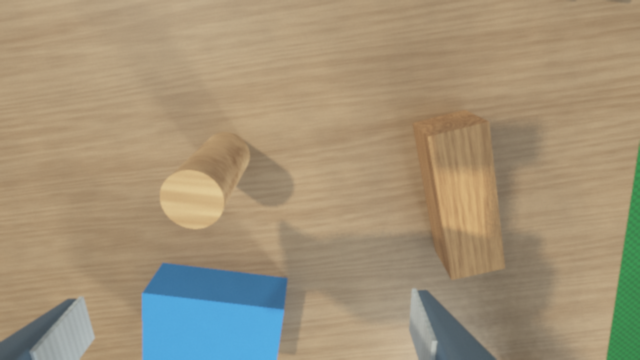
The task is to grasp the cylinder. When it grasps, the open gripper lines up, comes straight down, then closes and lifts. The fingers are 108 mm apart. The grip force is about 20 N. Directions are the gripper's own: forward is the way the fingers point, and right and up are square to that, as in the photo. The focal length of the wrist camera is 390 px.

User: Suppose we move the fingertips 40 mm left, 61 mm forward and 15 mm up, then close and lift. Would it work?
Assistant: No.
